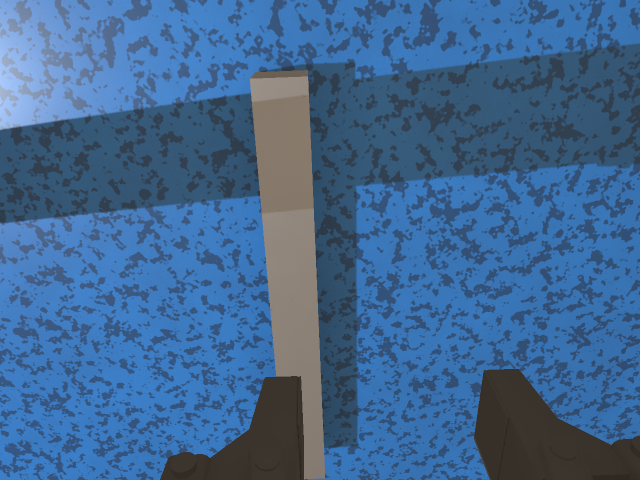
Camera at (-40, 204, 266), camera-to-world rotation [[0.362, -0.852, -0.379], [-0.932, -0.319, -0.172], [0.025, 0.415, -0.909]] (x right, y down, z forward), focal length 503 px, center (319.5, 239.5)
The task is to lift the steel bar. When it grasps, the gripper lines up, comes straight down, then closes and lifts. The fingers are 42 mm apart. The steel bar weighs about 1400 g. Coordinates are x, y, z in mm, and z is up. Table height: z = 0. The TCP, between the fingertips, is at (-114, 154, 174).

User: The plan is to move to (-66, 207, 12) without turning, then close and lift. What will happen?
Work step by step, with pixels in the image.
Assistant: Open fingertips: (236, 63) and (324, 61)
Their height above the table: 12 mm
Way in: clear.
The fingers overlap it by 15 mm from their tips.
Width at the pads: 26 mm
Once gripped, the pads press on it head-on.
Weight: about 1400 g
Center of mass: (295, 303), 127 mm horizontally from the middle of where it's gripped
That's more twist than the pads can resist.
Answer: It swings in the fingers, since they grip too far from its center of mass.

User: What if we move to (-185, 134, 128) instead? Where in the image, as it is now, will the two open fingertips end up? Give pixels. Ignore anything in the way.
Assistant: (288, 474) and (398, 470)

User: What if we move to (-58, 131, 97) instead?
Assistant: (424, 148) and (545, 145)
